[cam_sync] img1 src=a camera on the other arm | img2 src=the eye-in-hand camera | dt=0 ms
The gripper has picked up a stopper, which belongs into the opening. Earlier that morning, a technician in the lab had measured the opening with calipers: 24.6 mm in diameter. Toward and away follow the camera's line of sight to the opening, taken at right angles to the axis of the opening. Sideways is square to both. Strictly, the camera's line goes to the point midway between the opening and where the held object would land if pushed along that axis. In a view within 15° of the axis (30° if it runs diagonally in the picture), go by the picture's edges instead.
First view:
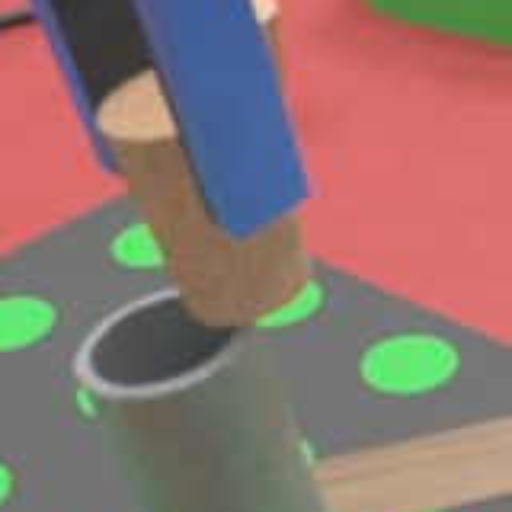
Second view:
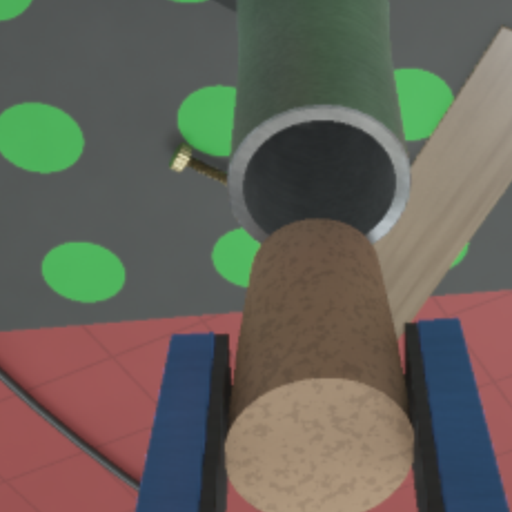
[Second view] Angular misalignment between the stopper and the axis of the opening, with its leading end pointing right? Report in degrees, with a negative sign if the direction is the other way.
0

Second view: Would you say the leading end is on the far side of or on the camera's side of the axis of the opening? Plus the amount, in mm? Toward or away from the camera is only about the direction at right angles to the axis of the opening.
Far side, 16.8 mm

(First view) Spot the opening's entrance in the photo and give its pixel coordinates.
(163, 338)

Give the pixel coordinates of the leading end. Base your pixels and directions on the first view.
(249, 287)

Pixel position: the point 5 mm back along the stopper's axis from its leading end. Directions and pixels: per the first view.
(240, 262)

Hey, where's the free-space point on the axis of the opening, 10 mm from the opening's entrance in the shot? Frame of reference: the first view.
(143, 288)

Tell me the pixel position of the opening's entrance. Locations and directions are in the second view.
(319, 186)

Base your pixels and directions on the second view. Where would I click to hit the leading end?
(315, 272)

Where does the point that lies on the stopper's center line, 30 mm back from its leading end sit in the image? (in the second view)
(319, 414)

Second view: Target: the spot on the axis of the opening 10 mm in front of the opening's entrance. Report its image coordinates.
(321, 225)

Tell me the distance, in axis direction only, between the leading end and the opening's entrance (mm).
0.1 mm

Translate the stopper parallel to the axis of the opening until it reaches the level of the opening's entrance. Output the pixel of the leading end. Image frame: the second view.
(315, 271)

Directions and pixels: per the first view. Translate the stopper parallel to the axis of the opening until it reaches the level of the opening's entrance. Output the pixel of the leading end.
(250, 288)

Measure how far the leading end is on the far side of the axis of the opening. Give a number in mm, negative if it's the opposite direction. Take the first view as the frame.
5.5

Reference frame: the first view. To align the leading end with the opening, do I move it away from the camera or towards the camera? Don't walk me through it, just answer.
Towards
